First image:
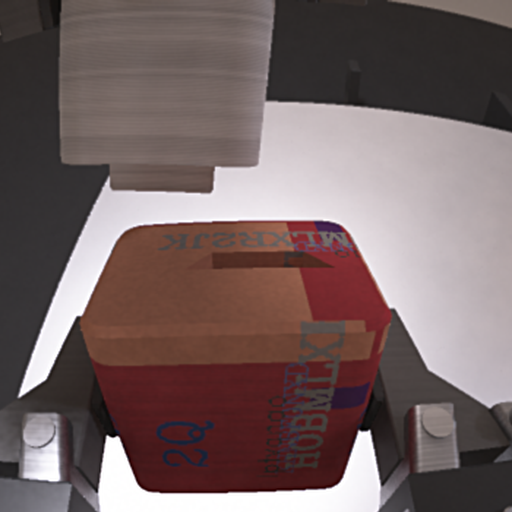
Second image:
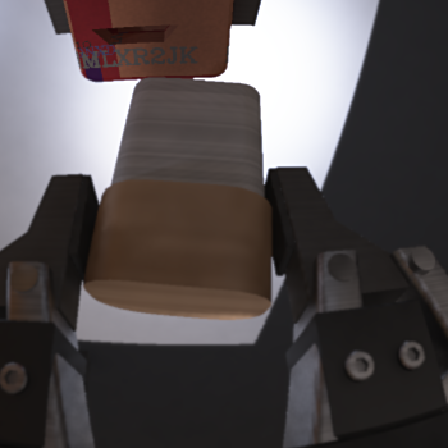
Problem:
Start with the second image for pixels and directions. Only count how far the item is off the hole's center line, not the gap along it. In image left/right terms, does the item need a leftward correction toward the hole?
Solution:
Yes
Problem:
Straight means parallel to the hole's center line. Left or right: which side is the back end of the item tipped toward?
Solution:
Left
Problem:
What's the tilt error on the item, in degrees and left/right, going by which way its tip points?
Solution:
5° right
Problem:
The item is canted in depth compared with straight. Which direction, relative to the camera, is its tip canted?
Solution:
Toward the camera
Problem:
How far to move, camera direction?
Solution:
12 mm toward the camera.
